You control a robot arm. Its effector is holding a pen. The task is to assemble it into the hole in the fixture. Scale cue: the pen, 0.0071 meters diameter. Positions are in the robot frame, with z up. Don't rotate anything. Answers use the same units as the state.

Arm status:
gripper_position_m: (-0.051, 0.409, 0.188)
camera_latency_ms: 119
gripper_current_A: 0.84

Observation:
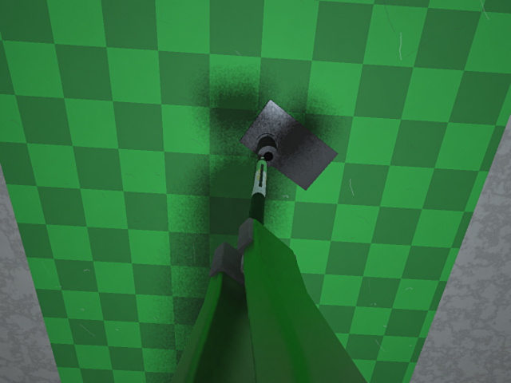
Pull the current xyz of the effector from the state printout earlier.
(-0.051, 0.409, 0.188)
